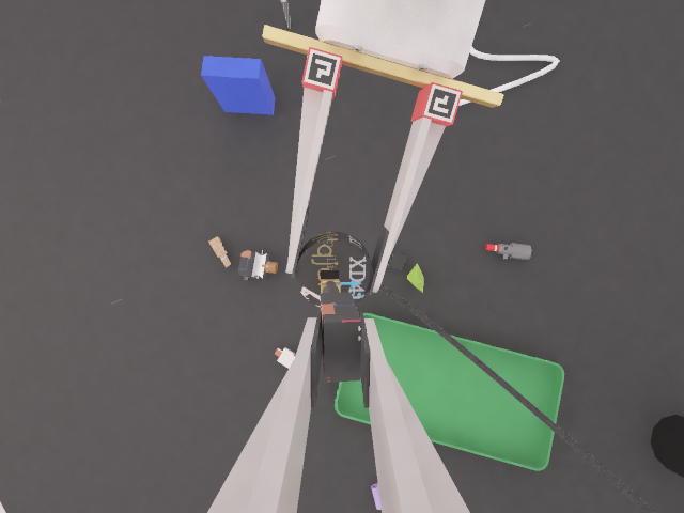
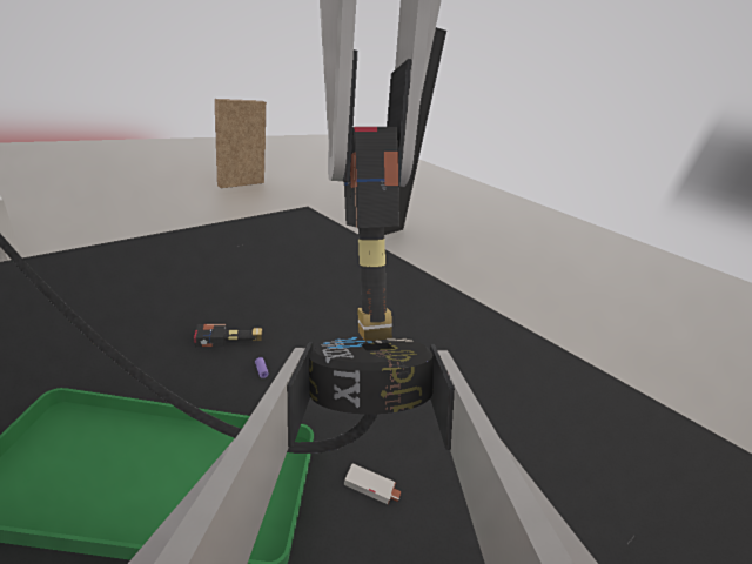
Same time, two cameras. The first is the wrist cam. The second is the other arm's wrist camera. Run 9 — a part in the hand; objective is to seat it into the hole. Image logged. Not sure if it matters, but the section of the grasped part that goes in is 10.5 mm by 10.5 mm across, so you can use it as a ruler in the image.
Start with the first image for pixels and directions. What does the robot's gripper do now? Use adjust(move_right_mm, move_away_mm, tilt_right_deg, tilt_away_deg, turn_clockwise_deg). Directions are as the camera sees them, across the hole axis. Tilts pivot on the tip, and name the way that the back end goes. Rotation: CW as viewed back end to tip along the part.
adjust(0.2, -4.1, -4, 7, 0)

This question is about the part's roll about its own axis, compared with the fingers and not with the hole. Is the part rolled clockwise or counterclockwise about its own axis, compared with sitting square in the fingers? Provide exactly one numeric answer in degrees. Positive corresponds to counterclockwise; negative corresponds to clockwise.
0
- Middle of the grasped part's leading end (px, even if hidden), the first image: (329, 287)
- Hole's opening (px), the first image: (329, 279)
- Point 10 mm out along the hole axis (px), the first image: (329, 286)
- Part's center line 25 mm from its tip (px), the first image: (332, 304)
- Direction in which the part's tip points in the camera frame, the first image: [-0.10, -0.25, 0.96]
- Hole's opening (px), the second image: (377, 346)
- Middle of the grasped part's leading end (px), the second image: (375, 336)
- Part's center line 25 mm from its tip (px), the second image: (372, 271)
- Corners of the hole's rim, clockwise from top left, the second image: (360, 344), (387, 342), (395, 348), (366, 350)
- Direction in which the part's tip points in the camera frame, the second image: [0.04, 0.98, 0.19]
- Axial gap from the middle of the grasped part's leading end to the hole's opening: 0.0031 m
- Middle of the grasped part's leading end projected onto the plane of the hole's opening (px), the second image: (375, 344)
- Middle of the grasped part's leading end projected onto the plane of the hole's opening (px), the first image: (329, 285)
